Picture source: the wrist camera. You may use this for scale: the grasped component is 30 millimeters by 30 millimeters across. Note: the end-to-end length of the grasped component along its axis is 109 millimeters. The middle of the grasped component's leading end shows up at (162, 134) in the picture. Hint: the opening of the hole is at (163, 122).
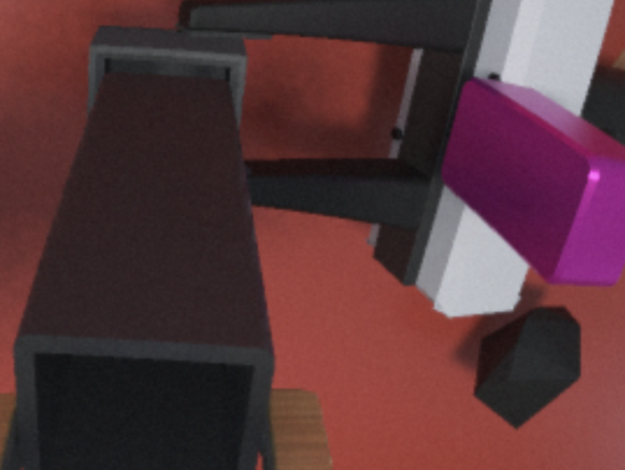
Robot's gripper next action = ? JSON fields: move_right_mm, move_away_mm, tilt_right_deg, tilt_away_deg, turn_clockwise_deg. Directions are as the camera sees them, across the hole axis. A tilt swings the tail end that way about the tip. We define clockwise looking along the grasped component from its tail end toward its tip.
{"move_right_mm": -0.1, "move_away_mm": -0.1, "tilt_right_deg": 0, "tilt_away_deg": 0, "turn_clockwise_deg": 0}
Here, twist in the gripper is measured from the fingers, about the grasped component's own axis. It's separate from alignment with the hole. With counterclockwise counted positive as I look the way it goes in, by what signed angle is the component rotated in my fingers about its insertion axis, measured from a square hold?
-6°
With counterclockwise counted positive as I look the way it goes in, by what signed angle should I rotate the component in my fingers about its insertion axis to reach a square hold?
6°
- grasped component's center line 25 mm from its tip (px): (159, 173)
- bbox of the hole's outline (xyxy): [99, 60, 231, 182]
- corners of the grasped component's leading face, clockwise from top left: (102, 71), (232, 80), (219, 195), (98, 187)
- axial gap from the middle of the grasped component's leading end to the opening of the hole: 8.6 mm
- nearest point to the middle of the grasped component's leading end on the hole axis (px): (162, 134)
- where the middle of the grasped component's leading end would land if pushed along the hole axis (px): (163, 122)
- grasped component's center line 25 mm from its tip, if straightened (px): (159, 173)
